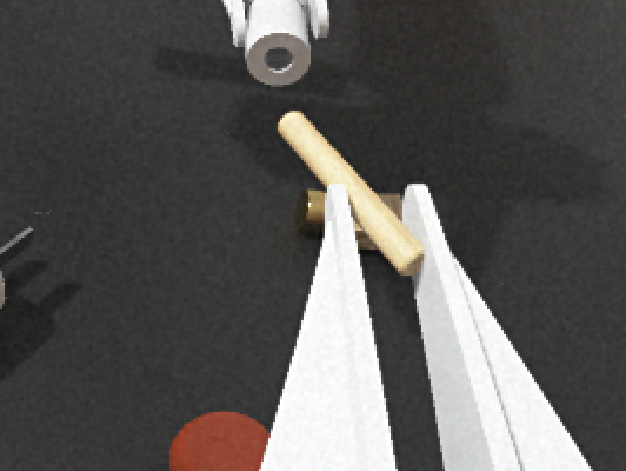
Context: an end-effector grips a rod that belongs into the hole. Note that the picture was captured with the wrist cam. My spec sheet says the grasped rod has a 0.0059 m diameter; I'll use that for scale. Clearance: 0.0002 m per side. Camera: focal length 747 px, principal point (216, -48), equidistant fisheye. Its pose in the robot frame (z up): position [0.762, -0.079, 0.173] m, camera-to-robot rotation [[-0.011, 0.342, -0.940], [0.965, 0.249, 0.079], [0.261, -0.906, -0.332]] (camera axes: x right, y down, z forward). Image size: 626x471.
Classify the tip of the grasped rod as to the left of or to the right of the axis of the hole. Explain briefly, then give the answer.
Tip at (289, 122), hole at (278, 59)
Gap along the axis ≈ 23.9 mm
Pushed straight in, it lands at (283, 56)
Its miss has a component of 5.2 px right
Scale that way ≈ 4.42 px/mm
Offset = 5.2 / 4.42 = 1.2 mm
So: Right
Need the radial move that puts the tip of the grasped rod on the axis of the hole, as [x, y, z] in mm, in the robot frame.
[-0.1, -0.8, -1.2]
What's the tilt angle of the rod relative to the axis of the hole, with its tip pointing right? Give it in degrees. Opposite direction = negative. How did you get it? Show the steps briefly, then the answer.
Tip at (289, 122)
30 mm back along its center line: (374, 217)
If it were straight, that would be at (299, 231)
The difference has a component of 77.0 px right
At about 5.87 px/mm, that's 77.0 / 5.87 = 13.1 mm
Its rear end leans asin(13.1 / 30) = 26° that way, so its tip points left
So: -26
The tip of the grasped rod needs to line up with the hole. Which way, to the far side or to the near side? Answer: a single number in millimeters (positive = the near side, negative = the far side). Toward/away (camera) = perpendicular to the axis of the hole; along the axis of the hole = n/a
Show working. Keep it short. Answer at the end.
Tip at (289, 122), hole at (278, 59)
Gap along the axis ≈ 23.9 mm
Pushed straight in, it lands at (283, 56)
Its miss has a component of 2.9 px to the near side
Scale that way ≈ 3.66 px/mm
Offset = 2.9 / 3.66 = 0.8 mm
So: -0.8
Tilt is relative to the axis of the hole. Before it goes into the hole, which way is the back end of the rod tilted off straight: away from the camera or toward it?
The back end is tilted 4° away from the camera.
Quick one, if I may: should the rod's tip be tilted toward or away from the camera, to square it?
Away
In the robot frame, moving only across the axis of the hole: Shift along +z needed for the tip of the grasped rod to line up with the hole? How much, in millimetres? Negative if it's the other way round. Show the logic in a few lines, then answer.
Move right ≈ -1.2 mm, along [0.02, 0.93, 0.37]
Move to the far side ≈ 0.8 mm, along [-0.10, 0.37, -0.92]
z: -1.2 × 0.37 + 0.8 × -0.92 = -1.2 mm
So: -1.2
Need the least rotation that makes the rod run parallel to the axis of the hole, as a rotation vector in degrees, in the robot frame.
[-3, 7, -25]
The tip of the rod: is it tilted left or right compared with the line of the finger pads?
Left
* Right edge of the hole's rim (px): (292, 58)
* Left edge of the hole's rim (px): (264, 61)
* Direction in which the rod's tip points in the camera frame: [-0.42, -0.40, 0.82]
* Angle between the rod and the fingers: 26°
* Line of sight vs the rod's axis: 49°
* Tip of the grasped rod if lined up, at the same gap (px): (284, 125)
